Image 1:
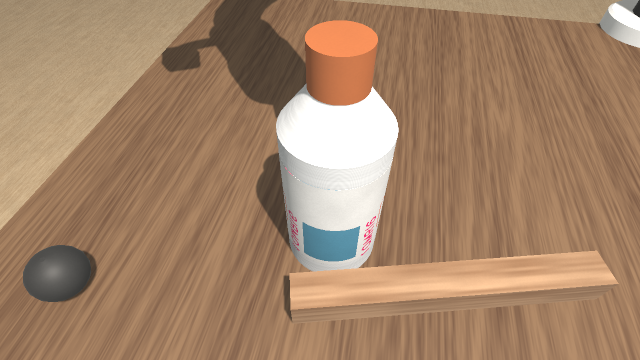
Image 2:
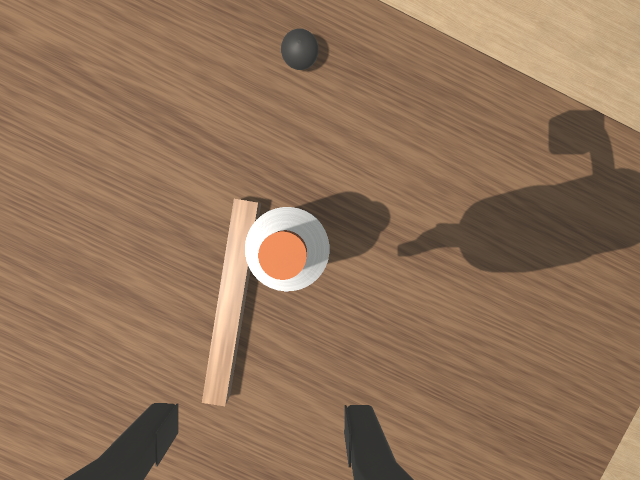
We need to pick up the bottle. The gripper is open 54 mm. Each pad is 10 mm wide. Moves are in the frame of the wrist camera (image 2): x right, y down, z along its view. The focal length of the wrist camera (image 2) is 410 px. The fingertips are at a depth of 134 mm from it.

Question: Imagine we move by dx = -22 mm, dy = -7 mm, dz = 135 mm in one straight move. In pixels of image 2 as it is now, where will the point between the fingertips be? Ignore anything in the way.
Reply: (257, 318)

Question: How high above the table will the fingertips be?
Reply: 114 mm

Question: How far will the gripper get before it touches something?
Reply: All the way

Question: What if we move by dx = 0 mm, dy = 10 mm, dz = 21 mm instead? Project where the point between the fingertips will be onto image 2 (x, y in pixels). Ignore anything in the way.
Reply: (269, 420)

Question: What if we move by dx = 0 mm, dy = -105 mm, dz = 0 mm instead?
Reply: (261, 96)
